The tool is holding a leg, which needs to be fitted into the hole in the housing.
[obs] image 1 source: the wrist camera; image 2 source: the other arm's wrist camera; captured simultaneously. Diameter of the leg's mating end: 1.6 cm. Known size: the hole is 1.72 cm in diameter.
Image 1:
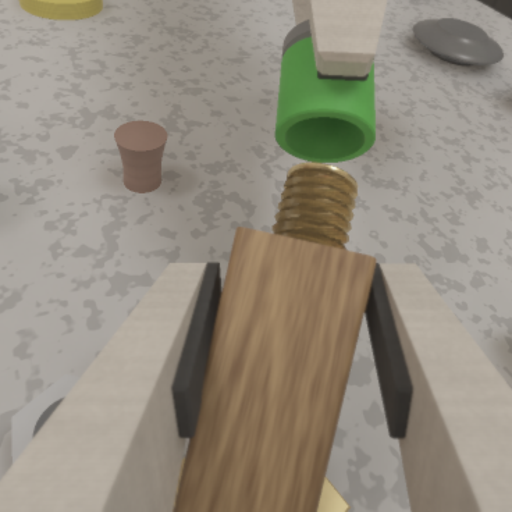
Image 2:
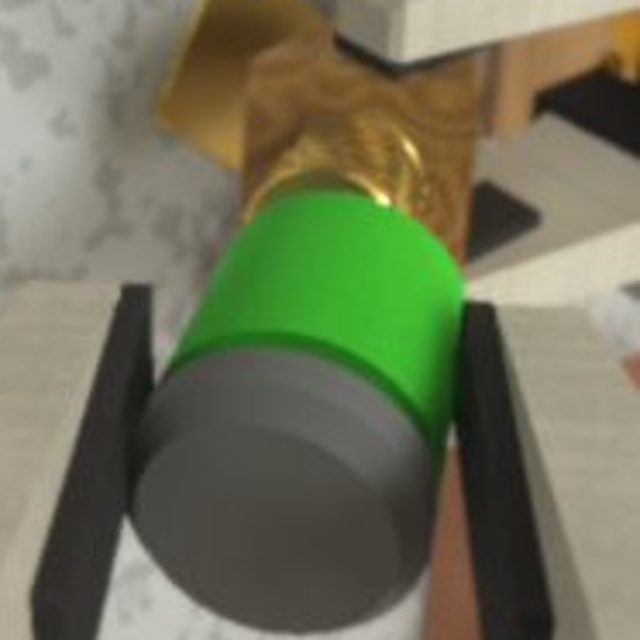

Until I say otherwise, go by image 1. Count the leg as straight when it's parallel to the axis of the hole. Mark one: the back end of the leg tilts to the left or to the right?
left
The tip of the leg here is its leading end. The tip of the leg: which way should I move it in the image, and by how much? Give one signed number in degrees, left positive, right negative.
9.8°
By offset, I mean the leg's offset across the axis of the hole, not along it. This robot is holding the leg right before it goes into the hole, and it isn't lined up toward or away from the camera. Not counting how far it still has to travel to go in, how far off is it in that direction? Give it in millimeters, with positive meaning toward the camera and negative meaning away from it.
-3.6 mm
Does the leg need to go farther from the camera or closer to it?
Closer to the camera, by 3.6 mm.
